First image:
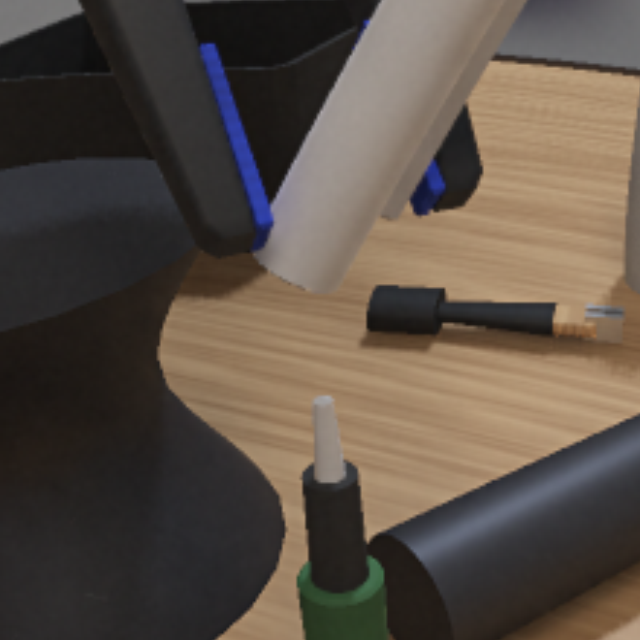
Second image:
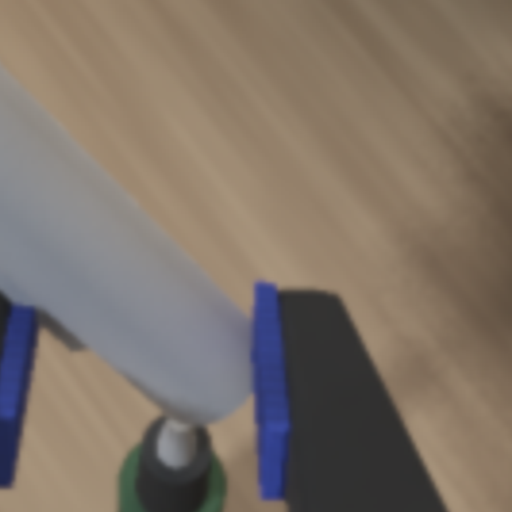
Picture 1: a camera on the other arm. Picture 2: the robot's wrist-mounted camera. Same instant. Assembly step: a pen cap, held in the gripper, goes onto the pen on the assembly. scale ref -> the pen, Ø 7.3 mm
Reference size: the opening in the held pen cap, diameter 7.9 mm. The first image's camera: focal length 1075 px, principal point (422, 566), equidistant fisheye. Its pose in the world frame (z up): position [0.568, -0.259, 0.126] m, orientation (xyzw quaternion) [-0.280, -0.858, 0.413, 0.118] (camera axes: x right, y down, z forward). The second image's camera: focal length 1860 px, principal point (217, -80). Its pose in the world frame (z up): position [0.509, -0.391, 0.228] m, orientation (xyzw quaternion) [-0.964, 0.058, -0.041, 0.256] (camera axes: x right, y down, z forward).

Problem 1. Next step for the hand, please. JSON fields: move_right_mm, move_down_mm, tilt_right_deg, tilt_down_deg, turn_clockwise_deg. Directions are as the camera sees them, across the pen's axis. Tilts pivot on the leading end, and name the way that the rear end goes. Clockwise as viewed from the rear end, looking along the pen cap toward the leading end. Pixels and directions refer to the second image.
{"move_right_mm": -1.8, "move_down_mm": -0.2, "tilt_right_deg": 29, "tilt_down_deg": 10, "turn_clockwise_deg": 0}
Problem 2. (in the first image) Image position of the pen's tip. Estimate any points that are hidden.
(323, 400)
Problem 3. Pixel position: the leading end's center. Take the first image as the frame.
(294, 268)
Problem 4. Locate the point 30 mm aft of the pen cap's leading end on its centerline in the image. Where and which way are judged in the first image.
(436, 10)
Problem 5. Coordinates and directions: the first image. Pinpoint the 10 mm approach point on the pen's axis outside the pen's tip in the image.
(315, 319)
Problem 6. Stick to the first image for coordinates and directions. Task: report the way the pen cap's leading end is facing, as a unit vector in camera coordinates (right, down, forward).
[-0.48, 0.72, 0.49]
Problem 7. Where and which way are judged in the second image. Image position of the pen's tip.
(180, 418)
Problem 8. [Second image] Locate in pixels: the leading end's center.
(209, 367)
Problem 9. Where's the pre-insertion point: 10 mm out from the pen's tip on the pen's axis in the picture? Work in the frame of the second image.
(184, 386)
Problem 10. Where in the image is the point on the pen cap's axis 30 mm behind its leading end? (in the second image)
(14, 183)
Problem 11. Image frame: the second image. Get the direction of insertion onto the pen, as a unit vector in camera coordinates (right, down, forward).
[-0.05, 0.50, 0.87]
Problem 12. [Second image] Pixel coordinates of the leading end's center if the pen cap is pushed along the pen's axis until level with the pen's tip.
(200, 421)
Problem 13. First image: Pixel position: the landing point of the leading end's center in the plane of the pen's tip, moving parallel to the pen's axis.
(307, 403)
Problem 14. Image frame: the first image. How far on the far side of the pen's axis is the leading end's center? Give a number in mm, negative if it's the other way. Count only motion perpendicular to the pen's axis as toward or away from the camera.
-0.4
